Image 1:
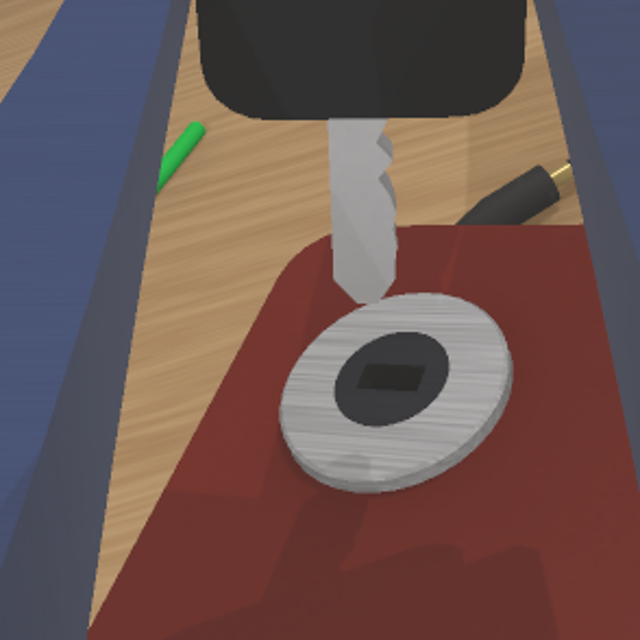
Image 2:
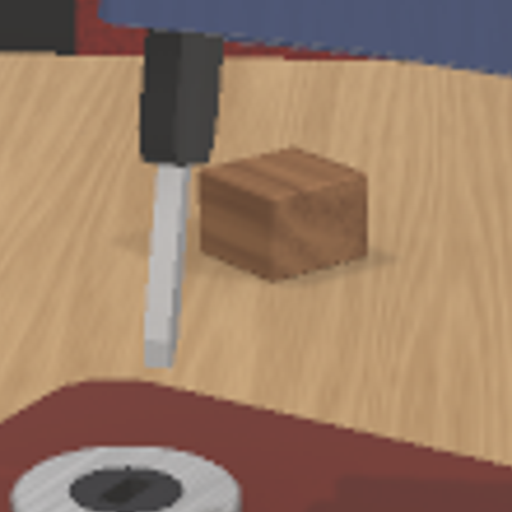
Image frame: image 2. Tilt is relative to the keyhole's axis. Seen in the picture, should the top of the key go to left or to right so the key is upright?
left
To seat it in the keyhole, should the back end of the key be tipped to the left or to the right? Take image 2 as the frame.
left
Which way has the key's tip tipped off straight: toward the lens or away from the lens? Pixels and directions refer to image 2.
Toward the lens, by 16°.
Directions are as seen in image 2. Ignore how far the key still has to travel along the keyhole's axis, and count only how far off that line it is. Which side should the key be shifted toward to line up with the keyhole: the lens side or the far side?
the lens side
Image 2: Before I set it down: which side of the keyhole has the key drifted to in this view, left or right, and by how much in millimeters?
Right, 3.7 millimeters
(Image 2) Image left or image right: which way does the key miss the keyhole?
Image right
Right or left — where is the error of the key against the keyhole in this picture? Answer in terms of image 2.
Right
